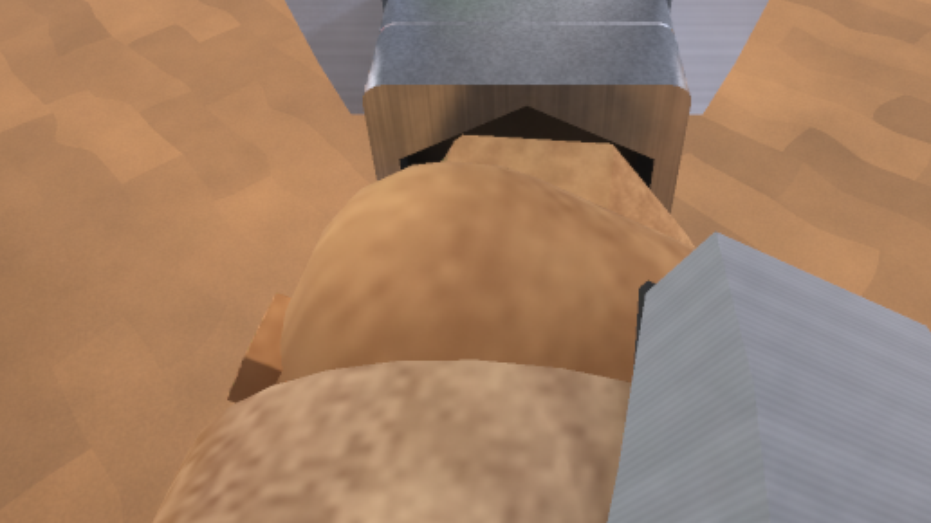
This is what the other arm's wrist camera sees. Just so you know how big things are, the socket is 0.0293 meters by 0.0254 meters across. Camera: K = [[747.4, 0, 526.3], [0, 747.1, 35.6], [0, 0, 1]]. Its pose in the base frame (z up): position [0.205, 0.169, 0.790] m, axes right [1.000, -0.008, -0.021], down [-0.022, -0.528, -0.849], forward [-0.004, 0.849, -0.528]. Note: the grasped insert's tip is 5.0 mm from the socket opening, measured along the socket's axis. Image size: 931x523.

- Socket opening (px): [526, 206]
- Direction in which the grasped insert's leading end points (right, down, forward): [0.18, -0.62, 0.77]
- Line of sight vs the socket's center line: 51°

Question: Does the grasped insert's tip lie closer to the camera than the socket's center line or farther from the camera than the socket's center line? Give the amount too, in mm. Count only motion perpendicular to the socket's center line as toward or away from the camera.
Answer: Closer, 3.8 mm

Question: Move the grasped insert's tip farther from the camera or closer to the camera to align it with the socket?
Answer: Farther

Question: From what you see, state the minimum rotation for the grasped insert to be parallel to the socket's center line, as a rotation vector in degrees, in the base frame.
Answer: [0, -1, 10]

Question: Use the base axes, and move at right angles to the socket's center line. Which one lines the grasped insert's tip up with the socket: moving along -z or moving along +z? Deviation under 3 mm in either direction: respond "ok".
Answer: -z

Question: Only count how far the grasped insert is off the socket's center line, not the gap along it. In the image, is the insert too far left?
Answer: No

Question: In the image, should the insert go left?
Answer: Yes

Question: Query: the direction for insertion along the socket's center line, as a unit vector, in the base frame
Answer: [0.01, 0.99, 0.11]

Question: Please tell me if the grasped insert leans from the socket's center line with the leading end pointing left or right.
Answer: Right
